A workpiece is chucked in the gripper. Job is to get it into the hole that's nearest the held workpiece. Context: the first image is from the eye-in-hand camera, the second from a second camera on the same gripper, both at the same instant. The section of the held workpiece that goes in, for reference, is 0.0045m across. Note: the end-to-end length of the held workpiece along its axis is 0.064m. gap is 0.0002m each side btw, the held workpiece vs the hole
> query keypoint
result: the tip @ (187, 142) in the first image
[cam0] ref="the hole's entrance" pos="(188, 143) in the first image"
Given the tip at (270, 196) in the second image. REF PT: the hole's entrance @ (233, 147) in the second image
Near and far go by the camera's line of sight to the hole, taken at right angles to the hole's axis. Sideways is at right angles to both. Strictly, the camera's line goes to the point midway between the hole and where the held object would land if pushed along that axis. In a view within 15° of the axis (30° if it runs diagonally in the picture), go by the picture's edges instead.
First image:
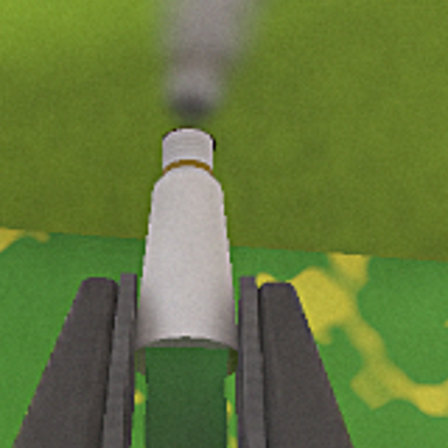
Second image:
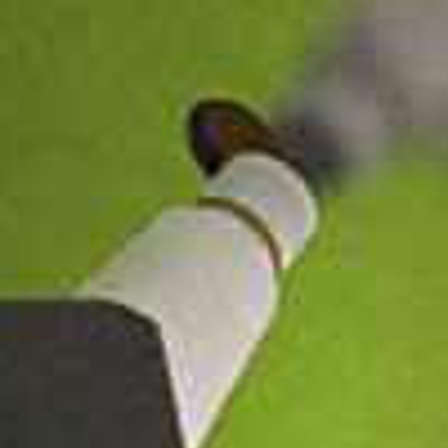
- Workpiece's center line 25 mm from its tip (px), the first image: (186, 398)
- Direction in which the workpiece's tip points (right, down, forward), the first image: [0.02, -0.92, 0.40]
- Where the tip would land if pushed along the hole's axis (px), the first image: (189, 125)
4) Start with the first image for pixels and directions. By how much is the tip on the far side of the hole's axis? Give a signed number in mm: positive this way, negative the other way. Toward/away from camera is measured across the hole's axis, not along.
-3
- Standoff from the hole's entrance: 2 mm
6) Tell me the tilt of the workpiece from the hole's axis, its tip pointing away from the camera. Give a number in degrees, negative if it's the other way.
+0.4
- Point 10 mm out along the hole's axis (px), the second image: (115, 274)
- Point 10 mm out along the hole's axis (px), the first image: (180, 238)
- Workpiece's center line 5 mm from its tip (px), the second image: (213, 268)
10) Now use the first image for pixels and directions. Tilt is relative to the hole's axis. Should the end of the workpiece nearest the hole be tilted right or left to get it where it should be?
right
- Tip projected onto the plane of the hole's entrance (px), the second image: (290, 174)
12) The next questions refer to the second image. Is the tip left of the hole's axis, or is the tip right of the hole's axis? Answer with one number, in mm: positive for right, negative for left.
+3
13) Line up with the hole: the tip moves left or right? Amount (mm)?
Left, 3 mm
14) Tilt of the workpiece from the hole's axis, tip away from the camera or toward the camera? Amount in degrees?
Toward, 3.6°
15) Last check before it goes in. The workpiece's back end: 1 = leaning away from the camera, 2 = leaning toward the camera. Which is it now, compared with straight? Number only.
1
